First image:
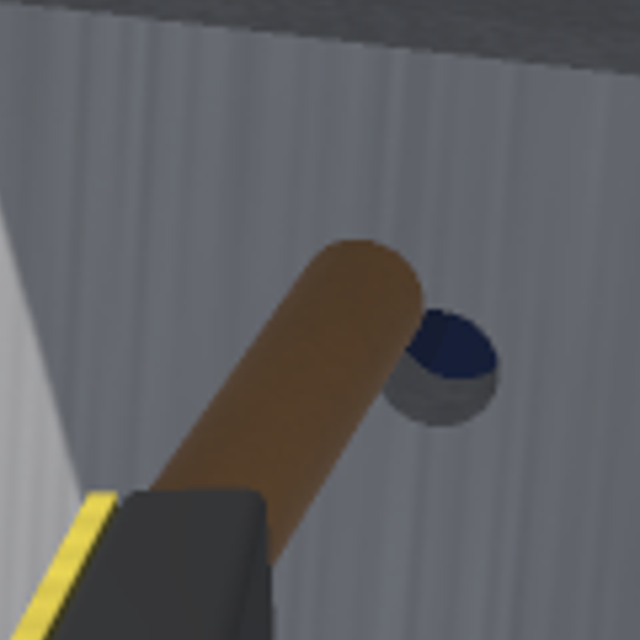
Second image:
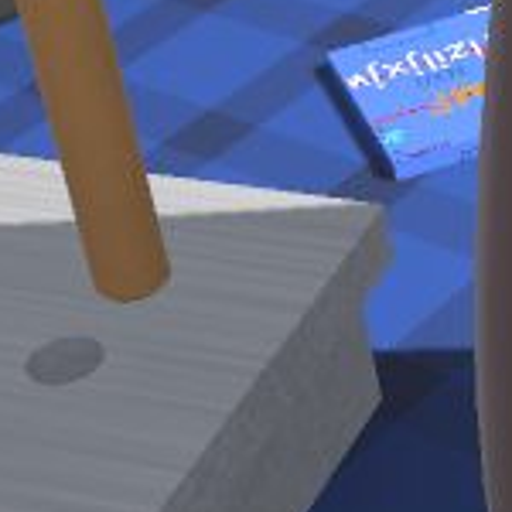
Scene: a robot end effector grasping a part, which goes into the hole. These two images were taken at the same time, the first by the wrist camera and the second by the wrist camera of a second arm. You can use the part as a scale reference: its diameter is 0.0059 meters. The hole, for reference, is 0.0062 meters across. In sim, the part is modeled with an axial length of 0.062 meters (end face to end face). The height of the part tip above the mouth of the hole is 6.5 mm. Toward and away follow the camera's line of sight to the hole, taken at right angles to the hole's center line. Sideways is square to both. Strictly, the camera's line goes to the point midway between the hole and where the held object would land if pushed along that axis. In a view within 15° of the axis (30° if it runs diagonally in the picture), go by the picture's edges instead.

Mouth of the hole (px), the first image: (437, 368)
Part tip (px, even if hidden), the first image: (365, 292)
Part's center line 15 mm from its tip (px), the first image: (270, 437)
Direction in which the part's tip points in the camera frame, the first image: [0.11, -0.27, 0.96]
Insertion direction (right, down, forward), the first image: [0.04, -0.25, 0.97]
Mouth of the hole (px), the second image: (65, 360)
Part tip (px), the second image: (134, 284)
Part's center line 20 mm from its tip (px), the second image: (73, 53)
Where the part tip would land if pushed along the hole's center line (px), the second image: (153, 351)
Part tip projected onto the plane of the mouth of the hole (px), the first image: (393, 239)

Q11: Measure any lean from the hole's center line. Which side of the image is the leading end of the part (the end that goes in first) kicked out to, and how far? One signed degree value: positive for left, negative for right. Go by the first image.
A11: -3°

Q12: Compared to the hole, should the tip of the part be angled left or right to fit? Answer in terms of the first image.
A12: Left.

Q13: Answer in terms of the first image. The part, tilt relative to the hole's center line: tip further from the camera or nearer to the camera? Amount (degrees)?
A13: Nearer, 3 degrees

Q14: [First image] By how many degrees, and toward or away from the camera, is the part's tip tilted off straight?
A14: 3 degrees, toward the camera.

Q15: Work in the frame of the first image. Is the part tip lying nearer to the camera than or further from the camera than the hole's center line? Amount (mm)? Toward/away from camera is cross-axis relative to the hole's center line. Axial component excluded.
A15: Nearer, 5.2 mm

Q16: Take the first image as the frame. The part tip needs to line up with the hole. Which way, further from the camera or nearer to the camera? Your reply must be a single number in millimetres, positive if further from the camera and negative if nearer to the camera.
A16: 5.2
